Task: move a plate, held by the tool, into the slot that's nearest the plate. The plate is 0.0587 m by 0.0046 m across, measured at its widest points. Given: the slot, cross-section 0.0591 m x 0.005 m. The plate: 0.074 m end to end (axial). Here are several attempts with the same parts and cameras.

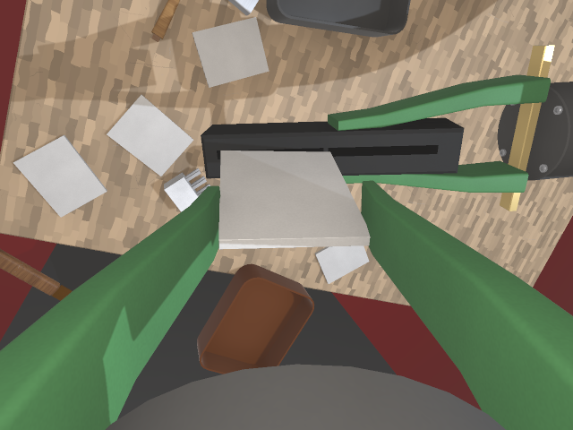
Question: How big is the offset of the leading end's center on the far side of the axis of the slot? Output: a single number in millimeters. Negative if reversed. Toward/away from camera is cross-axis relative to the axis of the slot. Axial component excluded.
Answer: -2
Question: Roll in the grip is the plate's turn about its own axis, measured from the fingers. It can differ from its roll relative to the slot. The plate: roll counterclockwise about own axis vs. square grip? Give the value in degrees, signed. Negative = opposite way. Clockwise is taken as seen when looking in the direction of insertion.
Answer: -6
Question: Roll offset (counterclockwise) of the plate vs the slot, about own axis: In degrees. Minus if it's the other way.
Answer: -6

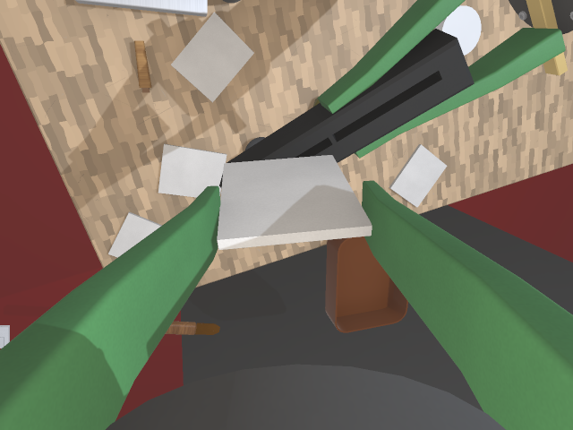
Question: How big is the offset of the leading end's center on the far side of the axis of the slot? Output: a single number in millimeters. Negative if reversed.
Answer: -5
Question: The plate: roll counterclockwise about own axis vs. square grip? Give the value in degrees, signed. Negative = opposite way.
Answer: 0
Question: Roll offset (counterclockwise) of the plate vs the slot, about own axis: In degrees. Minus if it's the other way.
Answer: -31

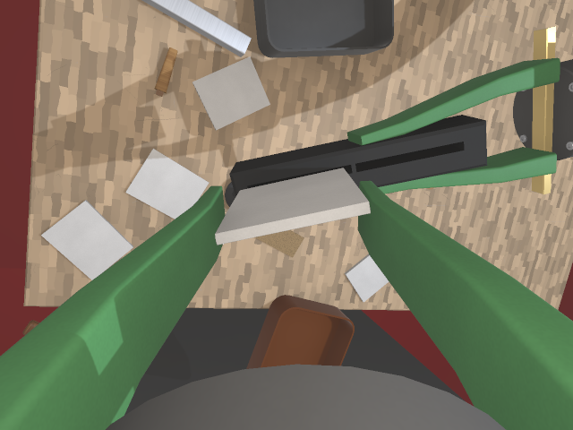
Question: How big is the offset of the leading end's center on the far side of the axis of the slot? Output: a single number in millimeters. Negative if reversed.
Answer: 1
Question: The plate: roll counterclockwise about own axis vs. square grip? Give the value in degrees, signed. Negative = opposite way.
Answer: 11
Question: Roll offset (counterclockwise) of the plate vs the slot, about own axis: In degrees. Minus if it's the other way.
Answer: 1

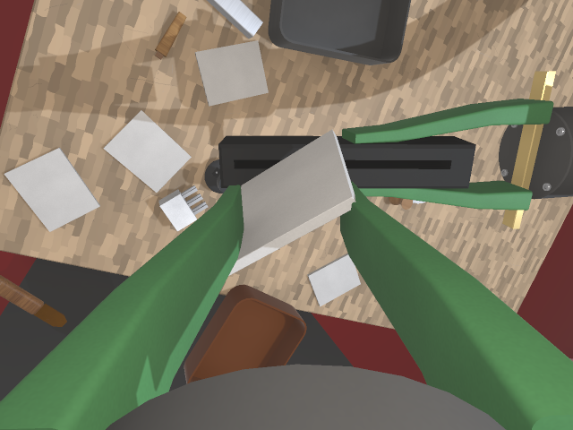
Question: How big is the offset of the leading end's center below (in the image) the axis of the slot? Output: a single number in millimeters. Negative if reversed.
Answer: -3
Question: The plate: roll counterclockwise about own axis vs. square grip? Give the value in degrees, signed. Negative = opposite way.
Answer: 32
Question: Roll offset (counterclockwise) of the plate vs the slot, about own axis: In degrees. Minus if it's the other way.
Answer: 34

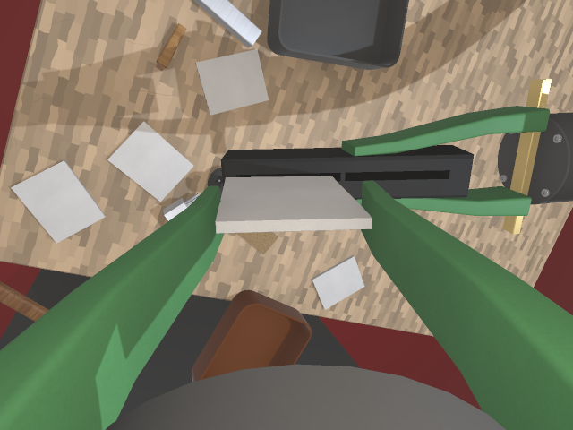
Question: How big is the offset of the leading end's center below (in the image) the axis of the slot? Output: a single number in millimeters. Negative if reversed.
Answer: 0
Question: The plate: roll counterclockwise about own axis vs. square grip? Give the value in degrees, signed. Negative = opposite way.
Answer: -3
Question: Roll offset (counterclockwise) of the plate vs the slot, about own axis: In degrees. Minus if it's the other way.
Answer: -2

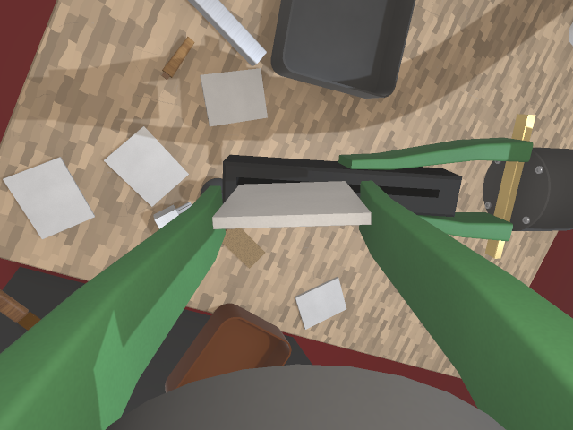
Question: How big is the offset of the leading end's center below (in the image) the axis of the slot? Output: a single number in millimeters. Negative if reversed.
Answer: -1
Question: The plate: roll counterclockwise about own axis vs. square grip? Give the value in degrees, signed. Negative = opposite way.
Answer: 0
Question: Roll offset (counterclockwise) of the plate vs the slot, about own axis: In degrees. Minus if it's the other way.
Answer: 6

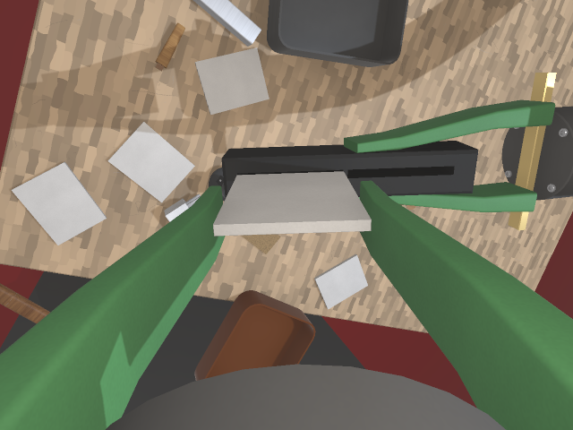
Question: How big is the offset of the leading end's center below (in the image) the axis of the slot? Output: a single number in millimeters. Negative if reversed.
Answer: 0
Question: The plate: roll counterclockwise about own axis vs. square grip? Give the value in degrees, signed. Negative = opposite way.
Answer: 0
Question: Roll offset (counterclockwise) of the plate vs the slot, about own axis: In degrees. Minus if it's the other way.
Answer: 0

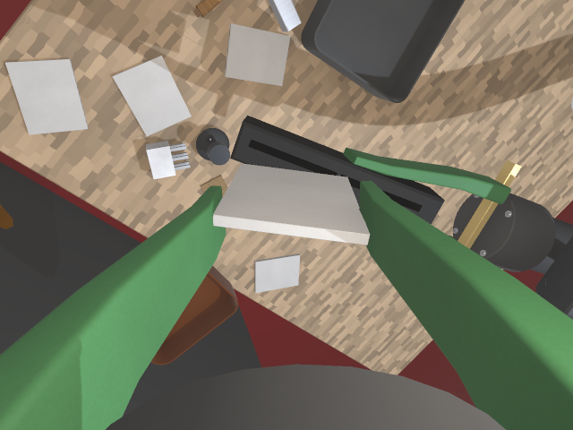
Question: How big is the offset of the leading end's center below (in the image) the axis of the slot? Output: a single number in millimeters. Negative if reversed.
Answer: 0
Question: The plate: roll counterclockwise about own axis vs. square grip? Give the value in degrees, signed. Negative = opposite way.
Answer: -9
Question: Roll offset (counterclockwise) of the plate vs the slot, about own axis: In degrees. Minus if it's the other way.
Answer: 14
